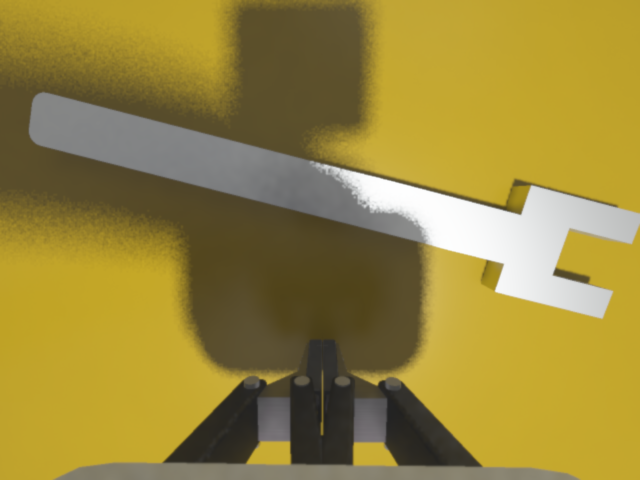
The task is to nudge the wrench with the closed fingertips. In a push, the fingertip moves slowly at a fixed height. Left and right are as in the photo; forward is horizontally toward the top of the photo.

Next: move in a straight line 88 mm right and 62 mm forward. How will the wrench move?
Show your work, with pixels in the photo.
The push goes from (322, 359) to (559, 204).
In the photo, it goes mostly right.
The center of mass is at (358, 200).
The push's line passes below the center of mass.
Pushing right, below the center of mass, turns it counterclockwise.
Answer: It slides, and turns counterclockwise by about 20° (seen from above).
